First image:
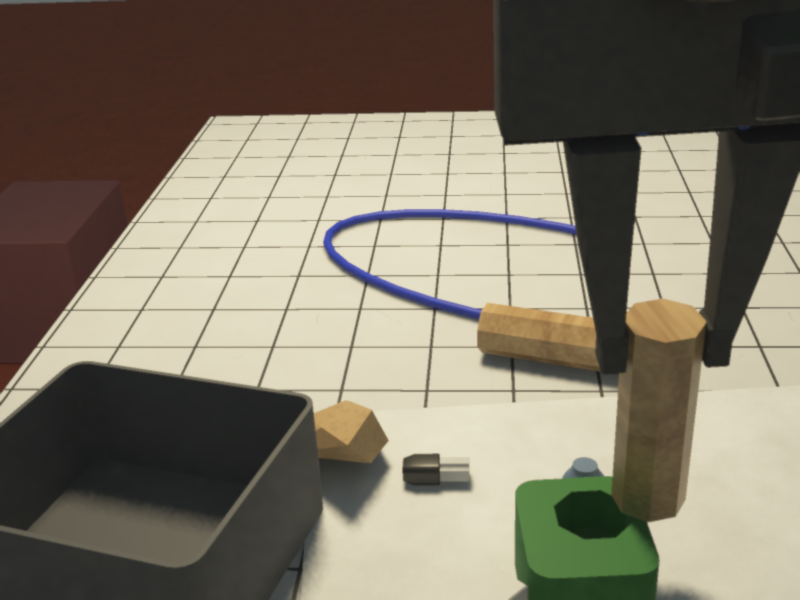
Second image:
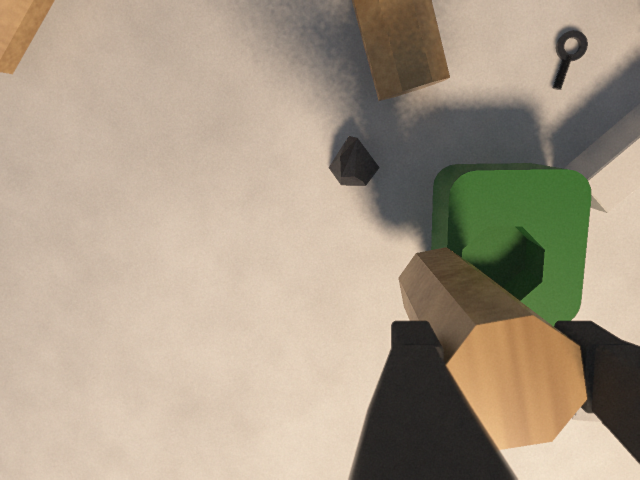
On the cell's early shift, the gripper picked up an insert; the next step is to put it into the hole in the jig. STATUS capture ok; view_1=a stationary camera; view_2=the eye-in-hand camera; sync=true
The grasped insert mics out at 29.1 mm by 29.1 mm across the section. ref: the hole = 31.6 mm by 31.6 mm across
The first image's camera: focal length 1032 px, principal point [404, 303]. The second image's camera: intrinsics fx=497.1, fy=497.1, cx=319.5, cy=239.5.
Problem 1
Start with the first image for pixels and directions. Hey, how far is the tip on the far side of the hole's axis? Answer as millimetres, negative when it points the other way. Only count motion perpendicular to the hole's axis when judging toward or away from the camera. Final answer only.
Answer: 13.7

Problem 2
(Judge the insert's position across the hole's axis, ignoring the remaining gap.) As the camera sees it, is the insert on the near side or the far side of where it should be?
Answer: the far side

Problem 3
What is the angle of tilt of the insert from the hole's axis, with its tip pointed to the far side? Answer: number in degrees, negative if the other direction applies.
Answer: 4

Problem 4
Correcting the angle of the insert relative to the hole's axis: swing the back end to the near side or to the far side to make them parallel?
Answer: Far side

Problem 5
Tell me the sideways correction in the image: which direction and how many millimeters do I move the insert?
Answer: Left, 22.6 mm

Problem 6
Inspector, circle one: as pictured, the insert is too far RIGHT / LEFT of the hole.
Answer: Right
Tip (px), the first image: [648, 497]
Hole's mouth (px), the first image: [592, 514]
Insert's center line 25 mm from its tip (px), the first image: [652, 452]
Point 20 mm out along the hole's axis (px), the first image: [594, 476]
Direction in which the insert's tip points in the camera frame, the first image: [0.06, 0.85, 0.53]
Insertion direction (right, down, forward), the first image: [0.04, 0.88, 0.47]
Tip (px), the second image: [437, 285]
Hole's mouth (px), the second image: [502, 265]
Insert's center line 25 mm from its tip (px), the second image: [450, 302]
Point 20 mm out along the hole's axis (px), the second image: [518, 280]
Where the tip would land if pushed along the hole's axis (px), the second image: [436, 284]
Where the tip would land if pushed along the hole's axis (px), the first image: [647, 499]

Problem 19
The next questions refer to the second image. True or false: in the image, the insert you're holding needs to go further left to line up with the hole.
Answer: False

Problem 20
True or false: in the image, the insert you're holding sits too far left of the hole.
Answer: True

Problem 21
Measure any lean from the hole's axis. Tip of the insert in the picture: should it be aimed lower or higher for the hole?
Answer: higher

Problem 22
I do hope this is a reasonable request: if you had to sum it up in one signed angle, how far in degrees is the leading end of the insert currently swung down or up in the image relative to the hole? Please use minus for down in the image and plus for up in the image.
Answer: -4°
